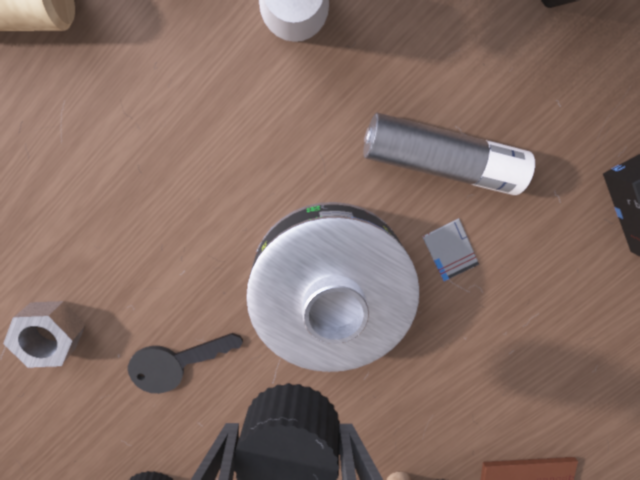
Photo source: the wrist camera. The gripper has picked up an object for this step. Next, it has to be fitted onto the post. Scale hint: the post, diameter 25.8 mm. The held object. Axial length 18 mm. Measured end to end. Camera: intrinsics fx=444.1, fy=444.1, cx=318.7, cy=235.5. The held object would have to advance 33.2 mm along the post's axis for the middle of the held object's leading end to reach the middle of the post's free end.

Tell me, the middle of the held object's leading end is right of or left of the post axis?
Left
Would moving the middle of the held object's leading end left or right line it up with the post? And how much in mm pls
18 mm right
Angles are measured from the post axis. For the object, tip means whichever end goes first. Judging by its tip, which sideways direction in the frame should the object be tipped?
Left
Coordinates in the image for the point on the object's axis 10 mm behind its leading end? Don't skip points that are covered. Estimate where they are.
(289, 446)
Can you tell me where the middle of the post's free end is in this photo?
(336, 316)
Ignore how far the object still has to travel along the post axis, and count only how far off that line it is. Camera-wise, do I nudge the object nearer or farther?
nearer
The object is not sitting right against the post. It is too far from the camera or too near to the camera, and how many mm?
Too far from the camera, by 19 mm.
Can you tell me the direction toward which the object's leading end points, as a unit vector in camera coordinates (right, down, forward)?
[0.05, -0.32, 0.95]
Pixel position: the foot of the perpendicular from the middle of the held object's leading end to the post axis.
(344, 370)
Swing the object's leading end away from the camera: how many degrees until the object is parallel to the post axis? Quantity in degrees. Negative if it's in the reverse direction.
-1.9
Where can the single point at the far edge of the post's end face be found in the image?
(337, 343)
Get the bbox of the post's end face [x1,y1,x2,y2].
[304, 287, 367, 343]
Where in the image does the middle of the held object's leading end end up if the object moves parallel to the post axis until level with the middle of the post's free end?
(293, 361)
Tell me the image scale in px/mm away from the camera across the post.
2.3
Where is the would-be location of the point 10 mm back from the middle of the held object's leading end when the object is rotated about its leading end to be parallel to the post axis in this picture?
(292, 446)
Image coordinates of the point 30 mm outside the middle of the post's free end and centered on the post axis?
(343, 364)
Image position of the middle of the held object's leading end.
(292, 422)
